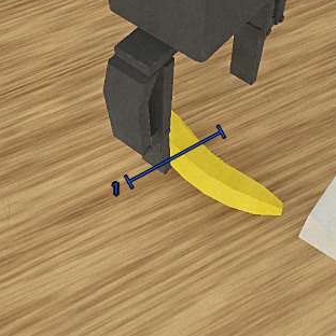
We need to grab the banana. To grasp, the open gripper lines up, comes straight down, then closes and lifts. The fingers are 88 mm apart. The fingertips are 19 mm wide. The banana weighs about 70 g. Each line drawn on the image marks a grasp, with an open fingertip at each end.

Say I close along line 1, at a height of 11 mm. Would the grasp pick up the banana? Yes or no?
Yes
